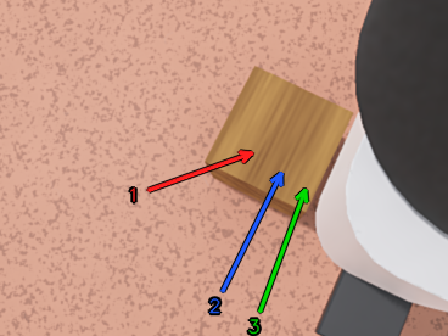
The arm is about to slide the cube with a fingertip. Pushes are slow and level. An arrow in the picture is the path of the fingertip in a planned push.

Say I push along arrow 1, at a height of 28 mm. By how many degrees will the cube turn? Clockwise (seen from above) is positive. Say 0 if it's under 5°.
0
